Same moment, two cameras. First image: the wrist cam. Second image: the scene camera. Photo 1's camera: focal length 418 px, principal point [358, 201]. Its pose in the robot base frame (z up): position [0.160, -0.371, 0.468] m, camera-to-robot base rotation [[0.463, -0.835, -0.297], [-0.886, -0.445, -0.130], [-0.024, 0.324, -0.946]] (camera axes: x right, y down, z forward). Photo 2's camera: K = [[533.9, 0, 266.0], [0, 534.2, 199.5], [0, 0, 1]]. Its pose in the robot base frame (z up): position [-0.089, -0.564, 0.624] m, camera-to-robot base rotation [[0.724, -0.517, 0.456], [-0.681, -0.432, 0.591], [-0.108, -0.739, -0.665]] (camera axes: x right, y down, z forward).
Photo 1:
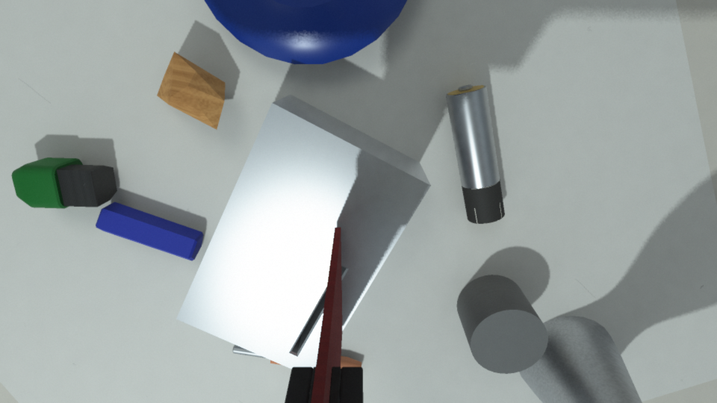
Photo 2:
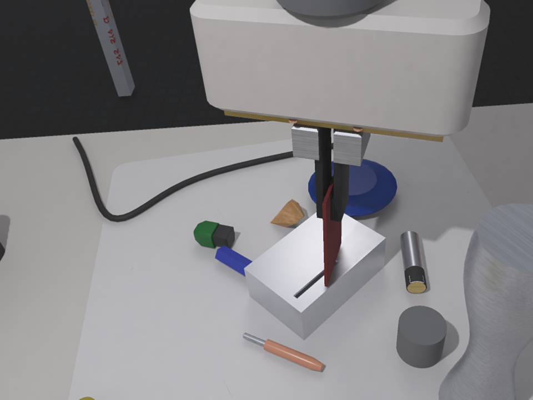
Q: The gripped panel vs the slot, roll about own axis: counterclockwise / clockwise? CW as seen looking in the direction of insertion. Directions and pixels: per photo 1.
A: Counterclockwise
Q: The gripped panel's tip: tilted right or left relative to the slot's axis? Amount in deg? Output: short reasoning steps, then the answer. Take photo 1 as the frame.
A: Tip at [338, 280]
50 mm back along its center line: [329, 389]
If it were straight, that would be at [324, 387]
The difference has a component of 5.5 px right
At about 4.24 px/mm, that's 5.5 / 4.24 = 1.3 mm
Its tail end leans asin(1.3 / 50) = 1° that way, so its tip points left
Answer: Left, 1°
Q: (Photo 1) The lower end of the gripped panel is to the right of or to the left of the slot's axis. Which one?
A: Right
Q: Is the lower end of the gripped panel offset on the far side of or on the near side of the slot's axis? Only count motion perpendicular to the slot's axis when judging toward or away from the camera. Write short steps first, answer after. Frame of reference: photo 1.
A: Photo 1: tip at [338, 280], slot at [317, 312]
Photo 2: tip at [333, 263], slot at [316, 278]
Let g be the gap along the axis, d the offset away from photo 1's camera, and s the offset to the right in photo 1
s ≈ 5.6 mm
In photo 1 it looks -11.8 mm out along the axis: 0.56 g + 0.82 d - 0.03 s = -11.8
In photo 2 it looks 9.3 mm out along the axis: 0.64 g - 0.68 d - 0.37 s = 9.3
Solving: g = 1.6 mm, d = -15.3 mm
Answer: Near side
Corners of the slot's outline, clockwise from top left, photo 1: [339, 266], [346, 269], [296, 354], [291, 352]
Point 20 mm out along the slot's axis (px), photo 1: [310, 348]
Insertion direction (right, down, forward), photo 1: [0.02, -0.32, 0.95]
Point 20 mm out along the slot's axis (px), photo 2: [315, 259]
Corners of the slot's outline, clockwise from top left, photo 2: [294, 295], [335, 260], [338, 262], [297, 297]
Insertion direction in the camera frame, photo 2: [0.11, 0.74, 0.67]
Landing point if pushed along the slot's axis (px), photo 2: [333, 265]
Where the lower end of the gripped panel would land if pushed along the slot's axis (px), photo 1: [339, 278]
